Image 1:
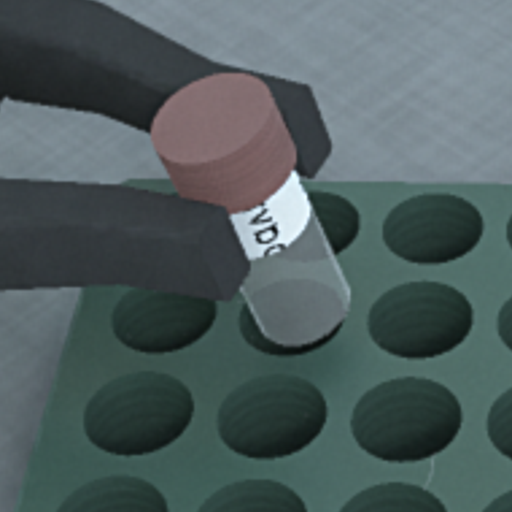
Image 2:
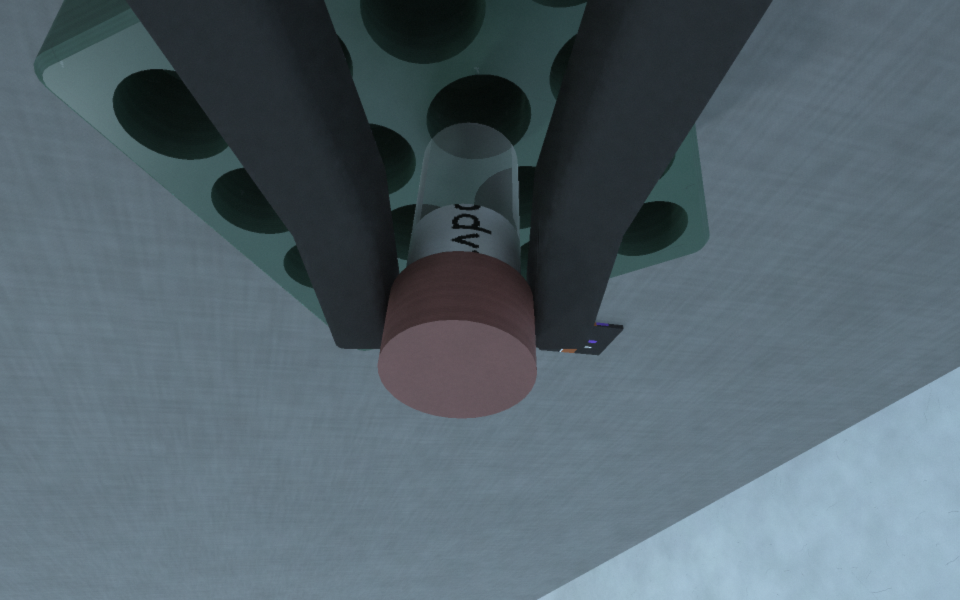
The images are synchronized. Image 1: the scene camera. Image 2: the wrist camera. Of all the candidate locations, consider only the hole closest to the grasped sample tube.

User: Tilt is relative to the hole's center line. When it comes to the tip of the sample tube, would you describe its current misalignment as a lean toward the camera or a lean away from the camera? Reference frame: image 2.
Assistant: Away
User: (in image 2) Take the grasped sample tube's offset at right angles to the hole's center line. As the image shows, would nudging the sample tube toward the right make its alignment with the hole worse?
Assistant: No
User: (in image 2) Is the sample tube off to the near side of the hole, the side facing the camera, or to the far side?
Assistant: far
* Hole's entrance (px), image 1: (291,316)
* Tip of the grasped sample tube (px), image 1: (306,310)
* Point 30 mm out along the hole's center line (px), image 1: (274,211)
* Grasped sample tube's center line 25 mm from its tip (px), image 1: (265,228)
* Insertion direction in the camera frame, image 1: [0.04, 0.74, 0.67]
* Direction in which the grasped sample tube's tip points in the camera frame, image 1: [0.25, 0.69, 0.68]
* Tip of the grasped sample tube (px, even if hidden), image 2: (470,162)
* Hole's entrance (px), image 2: (479,119)
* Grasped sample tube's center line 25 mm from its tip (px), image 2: (465,239)
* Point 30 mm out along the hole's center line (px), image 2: (495,228)
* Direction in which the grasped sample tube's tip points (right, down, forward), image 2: [0.03, -0.72, 0.70]
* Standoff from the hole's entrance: 7 mm
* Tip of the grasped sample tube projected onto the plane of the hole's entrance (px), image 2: (467,141)
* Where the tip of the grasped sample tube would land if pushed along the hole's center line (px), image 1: (309,332)
